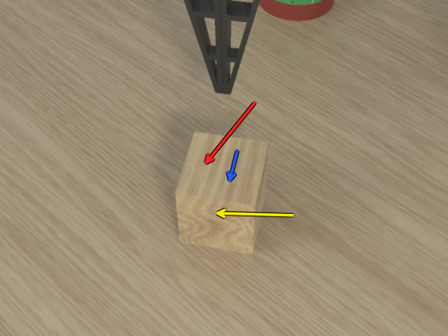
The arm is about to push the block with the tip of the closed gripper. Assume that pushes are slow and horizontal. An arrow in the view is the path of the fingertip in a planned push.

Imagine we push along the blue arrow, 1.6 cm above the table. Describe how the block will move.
It slides along with almost no turn.
